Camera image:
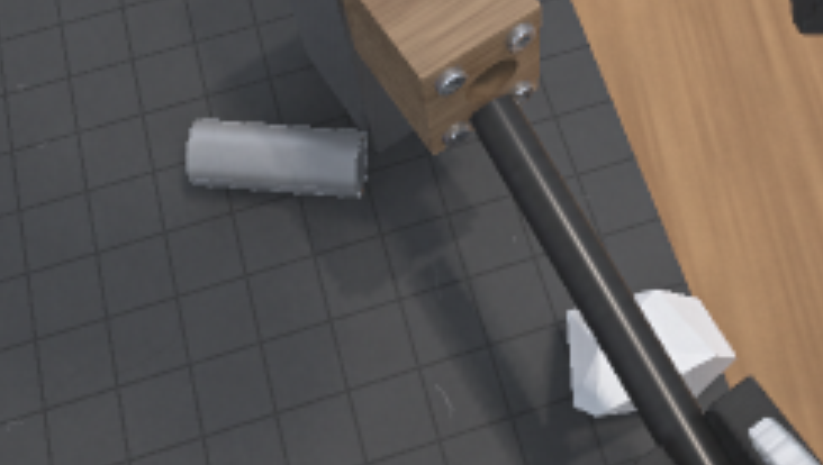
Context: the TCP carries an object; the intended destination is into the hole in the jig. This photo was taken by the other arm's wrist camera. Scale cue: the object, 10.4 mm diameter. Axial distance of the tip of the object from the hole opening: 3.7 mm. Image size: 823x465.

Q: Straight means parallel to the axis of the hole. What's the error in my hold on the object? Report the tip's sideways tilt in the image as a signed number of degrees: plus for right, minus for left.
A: 7.2°
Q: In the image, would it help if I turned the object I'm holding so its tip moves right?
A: No
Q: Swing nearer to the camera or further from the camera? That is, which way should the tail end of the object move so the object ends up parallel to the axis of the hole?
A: Nearer
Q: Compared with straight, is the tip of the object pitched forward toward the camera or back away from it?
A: The tip is pitched forward toward the camera.
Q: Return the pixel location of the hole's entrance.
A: [492, 80]
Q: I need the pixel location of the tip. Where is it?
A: [491, 108]
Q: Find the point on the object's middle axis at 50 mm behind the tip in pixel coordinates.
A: [622, 330]
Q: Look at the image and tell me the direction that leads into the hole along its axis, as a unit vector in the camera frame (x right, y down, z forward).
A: [-0.57, -0.71, 0.41]
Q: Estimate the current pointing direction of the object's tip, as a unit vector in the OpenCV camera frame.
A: [-0.48, -0.81, 0.34]
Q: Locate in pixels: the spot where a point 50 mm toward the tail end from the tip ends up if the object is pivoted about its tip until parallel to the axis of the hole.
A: [647, 309]
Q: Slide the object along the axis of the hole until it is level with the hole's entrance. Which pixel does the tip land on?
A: [481, 95]
